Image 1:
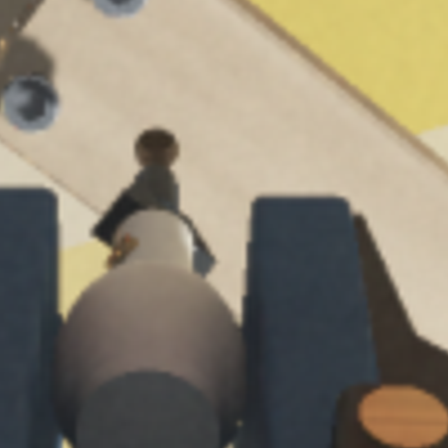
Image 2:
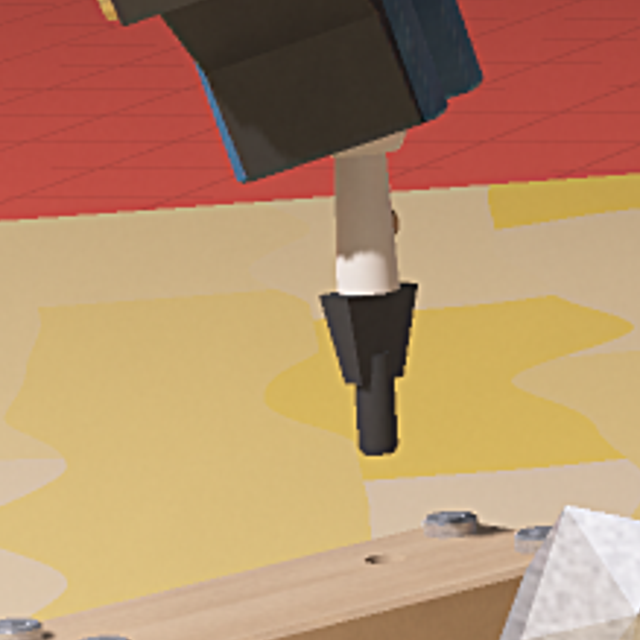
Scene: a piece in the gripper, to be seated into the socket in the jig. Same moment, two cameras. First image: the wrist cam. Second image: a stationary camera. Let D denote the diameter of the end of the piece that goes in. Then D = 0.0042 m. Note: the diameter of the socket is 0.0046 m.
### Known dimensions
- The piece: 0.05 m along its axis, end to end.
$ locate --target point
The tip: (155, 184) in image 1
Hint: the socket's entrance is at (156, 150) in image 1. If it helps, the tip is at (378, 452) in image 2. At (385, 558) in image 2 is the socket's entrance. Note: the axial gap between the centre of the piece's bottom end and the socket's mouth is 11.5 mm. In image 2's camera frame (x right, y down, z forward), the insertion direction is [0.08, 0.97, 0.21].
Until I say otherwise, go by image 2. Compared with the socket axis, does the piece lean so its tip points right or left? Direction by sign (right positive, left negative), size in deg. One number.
0
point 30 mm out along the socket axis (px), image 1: (153, 253)
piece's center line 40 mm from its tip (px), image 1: (149, 365)
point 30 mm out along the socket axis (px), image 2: (367, 277)
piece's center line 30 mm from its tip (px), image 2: (360, 169)
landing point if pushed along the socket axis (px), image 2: (385, 558)
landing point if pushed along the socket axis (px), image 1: (156, 150)
